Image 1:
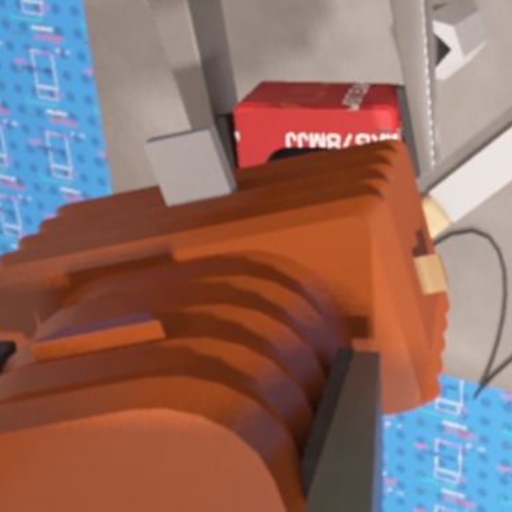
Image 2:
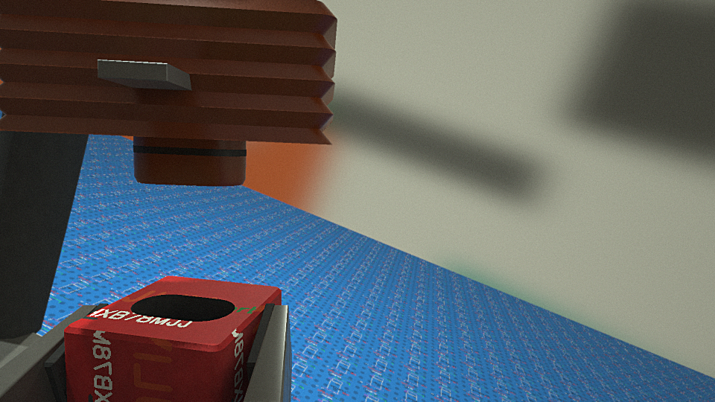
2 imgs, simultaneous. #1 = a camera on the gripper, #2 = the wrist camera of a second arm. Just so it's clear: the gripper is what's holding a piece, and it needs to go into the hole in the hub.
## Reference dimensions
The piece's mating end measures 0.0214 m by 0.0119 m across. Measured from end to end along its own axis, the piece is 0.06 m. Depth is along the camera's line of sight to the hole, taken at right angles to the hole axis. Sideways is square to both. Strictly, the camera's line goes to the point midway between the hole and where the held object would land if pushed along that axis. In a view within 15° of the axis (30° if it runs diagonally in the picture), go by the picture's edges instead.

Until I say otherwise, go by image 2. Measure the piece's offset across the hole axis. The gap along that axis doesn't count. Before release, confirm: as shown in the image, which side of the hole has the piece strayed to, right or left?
Right

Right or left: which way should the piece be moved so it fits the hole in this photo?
left

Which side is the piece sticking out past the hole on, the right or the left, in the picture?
right

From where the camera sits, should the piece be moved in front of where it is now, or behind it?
behind

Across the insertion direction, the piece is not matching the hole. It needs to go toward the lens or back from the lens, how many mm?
Back from the lens, 0.9 mm.
